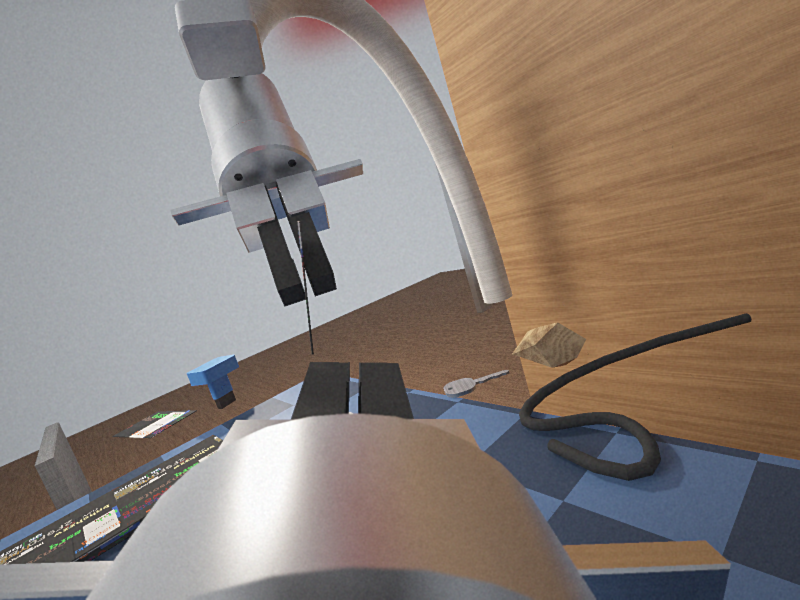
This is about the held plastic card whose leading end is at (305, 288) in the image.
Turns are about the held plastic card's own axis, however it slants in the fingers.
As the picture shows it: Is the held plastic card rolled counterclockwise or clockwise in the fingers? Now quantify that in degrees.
Clockwise, 13°
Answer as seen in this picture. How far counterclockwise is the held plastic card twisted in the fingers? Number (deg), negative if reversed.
-13
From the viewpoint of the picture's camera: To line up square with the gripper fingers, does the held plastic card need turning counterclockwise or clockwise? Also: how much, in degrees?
Counterclockwise, 13°
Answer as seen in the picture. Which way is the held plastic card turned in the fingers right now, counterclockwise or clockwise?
Clockwise
